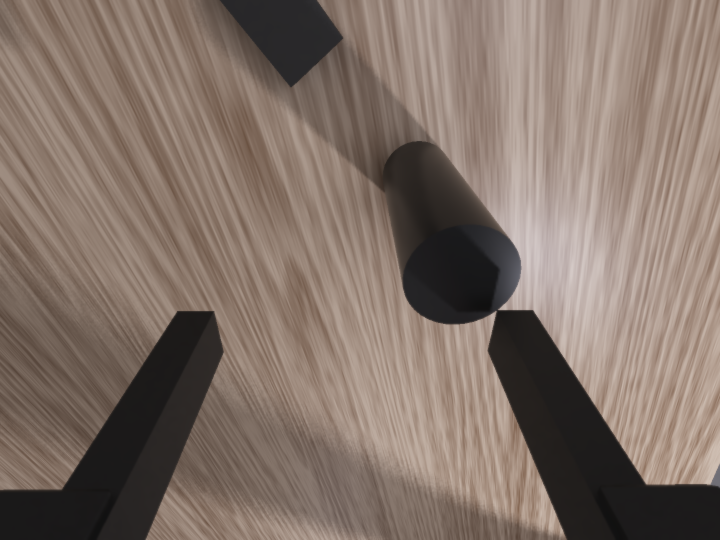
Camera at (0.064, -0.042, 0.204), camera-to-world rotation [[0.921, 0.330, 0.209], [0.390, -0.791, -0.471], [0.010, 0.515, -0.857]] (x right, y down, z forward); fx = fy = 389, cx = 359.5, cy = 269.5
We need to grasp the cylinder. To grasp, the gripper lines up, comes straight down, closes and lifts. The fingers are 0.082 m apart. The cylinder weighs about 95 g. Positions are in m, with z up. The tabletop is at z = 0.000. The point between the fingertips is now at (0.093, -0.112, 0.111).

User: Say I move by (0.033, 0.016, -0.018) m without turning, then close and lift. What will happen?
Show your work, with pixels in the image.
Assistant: Open fingertips: (342, 290) and (581, 289)
Their height above the table: 0.093 m
Way in: clear.
The fingers overlap it by 0.009 m from their tips.
Width at the pads: 0.035 m
Once gripped, the pads press on it about 10° from head-on.
Weight: about 95 g
Center of mass: (432, 213), 0.011 m horizontally from the middle of where it's gripped
The pads can hold that.
Answer: It's held firmly, and lifts cleanly.

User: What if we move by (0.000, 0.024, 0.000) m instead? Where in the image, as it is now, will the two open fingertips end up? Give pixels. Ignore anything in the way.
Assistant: (239, 266) and (537, 266)

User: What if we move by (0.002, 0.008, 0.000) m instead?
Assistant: (232, 312) and (509, 311)

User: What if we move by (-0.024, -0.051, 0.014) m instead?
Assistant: (98, 451) and (354, 449)

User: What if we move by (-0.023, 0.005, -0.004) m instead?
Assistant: (151, 285) and (430, 284)
